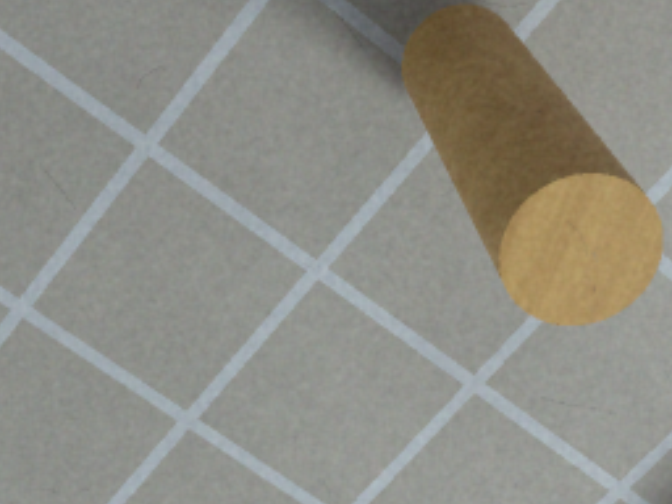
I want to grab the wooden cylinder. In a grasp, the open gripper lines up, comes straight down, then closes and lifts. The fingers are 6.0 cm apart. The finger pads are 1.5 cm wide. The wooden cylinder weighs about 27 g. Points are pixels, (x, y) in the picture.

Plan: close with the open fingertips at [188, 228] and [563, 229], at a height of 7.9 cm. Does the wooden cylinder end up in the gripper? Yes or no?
No
